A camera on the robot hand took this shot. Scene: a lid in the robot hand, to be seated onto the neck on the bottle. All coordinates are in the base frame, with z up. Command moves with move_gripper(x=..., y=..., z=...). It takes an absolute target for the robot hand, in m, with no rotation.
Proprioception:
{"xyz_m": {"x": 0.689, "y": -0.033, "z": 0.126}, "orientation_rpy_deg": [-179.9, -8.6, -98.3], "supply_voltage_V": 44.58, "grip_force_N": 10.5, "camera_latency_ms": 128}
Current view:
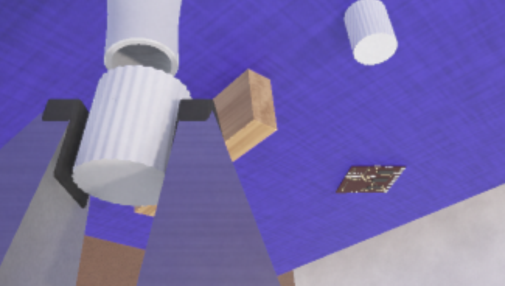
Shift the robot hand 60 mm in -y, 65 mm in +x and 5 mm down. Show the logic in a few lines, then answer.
Now at {"x": 0.689, "y": -0.033, "z": 0.126}
Move by {"x": 0.065, "y": -0.060, "z": -0.005}
x: 0.689 + 0.065 = 0.754
y: -0.033 - 0.060 = -0.093
z: 0.126 - 0.005 = 0.121
So: move_gripper(x=0.754, y=-0.093, z=0.121)
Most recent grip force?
10.5 N
